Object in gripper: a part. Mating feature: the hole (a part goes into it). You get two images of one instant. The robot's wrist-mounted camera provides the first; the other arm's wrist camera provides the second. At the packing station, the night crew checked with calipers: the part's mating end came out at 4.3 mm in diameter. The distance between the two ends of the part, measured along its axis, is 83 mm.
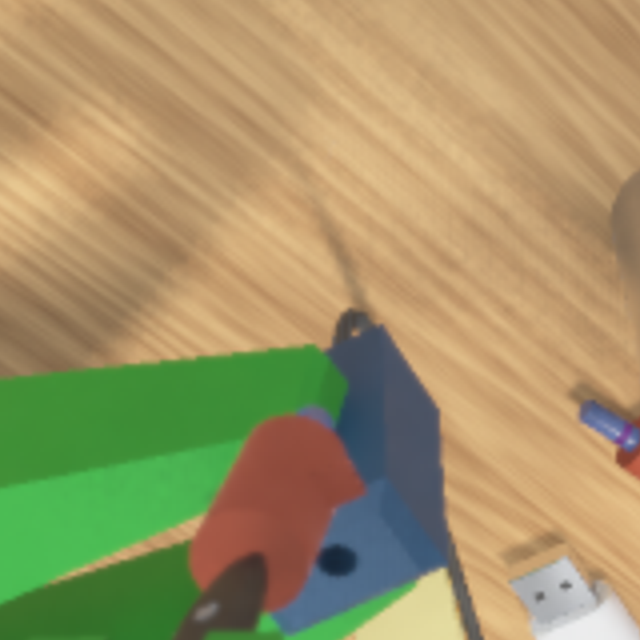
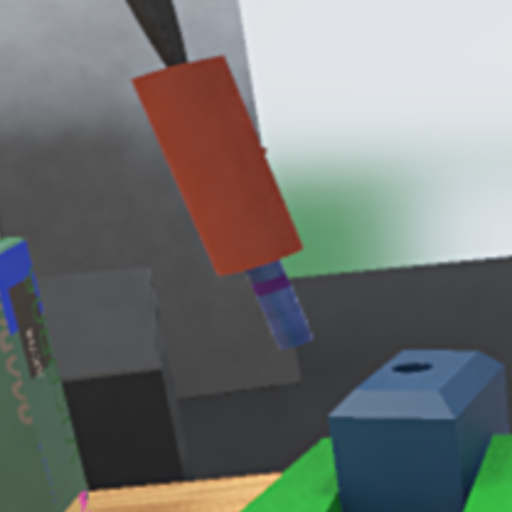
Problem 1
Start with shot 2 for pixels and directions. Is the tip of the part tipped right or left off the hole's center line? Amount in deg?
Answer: Right, 14°

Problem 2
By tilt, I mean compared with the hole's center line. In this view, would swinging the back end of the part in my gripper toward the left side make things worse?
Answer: Yes

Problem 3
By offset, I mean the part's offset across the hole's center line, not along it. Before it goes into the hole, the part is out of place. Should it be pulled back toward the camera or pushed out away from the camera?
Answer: Pulled back

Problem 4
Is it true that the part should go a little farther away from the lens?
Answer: No

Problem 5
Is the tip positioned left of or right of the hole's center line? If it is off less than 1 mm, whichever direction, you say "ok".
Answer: Left

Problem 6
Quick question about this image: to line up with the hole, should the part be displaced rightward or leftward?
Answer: It should be displaced rightward.

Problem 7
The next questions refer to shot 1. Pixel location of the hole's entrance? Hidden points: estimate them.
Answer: (337, 561)

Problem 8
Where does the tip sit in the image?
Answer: (314, 424)

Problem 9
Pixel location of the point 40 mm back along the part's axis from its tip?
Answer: (234, 592)

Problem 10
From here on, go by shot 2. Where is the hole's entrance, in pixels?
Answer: (412, 367)

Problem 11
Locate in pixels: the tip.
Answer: (296, 343)

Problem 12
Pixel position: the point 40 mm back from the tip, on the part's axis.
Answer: (155, 13)

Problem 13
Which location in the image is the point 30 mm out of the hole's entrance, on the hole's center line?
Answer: (382, 105)

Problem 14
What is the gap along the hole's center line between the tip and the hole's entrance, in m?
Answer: 0.0006 m

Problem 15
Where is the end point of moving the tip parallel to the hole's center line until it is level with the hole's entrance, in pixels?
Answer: (297, 348)

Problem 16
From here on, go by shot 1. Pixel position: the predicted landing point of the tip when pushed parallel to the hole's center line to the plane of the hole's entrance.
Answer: (314, 421)

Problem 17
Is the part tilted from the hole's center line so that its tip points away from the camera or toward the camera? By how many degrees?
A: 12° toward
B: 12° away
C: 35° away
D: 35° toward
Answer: B

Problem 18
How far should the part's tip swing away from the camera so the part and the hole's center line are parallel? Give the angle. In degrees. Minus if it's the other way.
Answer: -12
